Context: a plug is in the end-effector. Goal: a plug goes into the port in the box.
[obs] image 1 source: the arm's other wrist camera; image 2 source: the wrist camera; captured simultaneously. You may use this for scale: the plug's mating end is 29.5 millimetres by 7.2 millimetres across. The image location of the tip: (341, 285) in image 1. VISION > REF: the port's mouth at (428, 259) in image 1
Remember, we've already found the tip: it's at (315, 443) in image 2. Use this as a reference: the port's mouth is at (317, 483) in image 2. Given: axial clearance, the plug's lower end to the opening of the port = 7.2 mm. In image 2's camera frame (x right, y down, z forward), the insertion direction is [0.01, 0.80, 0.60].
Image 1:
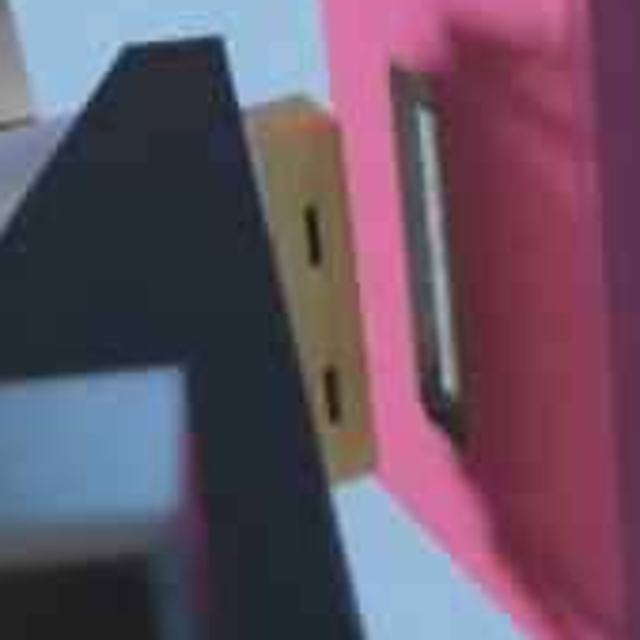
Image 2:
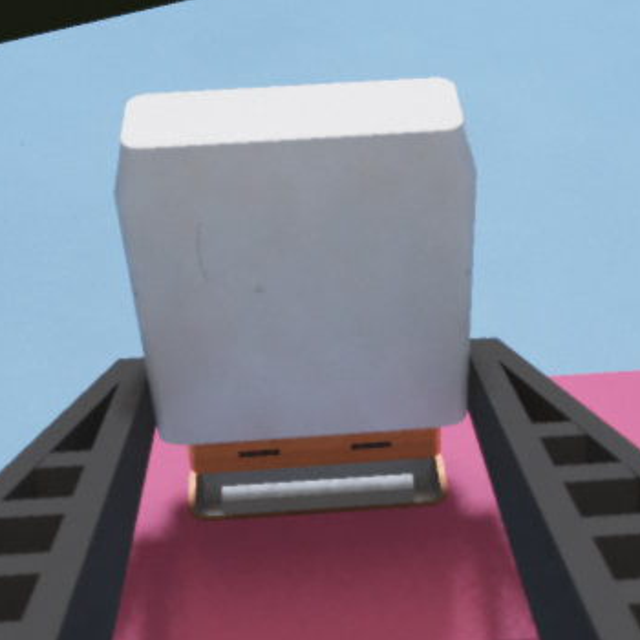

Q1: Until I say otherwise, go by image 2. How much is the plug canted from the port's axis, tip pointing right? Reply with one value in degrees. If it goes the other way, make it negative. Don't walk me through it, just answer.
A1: 0
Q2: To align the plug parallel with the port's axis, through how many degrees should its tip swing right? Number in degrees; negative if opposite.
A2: 0
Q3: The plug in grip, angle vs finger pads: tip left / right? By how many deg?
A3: right, 1°
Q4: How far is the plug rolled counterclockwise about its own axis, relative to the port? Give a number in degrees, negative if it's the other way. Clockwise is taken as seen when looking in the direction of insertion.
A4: 0
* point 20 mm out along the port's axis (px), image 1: (179, 333)
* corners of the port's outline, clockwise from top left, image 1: (387, 57), (436, 90), (468, 455), (421, 411)
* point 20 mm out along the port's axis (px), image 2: (310, 367)
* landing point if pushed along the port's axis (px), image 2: (317, 483)
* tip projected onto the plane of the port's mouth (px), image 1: (428, 259)
